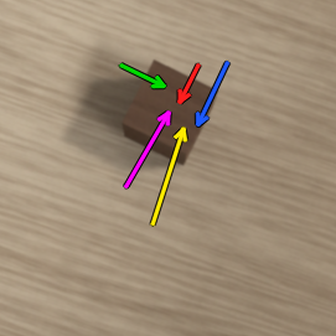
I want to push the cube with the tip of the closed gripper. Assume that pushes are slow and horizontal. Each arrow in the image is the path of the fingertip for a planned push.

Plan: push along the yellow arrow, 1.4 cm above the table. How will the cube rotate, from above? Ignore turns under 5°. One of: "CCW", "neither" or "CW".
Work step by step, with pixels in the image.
The push goes from (152, 224) to (183, 129).
In the image, it goes mostly up.
The center of mass is at (169, 114).
The push's line passes right of the center of mass.
Pushing up, right of the center of mass, turns it counterclockwise.
Answer: CCW
